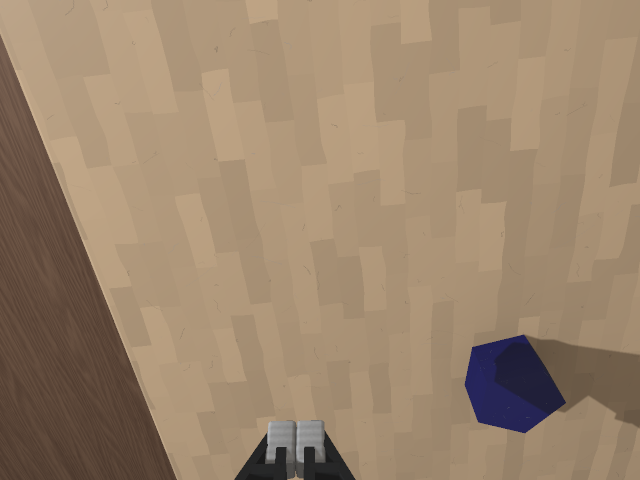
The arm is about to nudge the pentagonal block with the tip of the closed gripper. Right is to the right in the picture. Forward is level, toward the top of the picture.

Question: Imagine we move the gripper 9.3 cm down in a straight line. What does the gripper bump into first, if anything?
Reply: The table
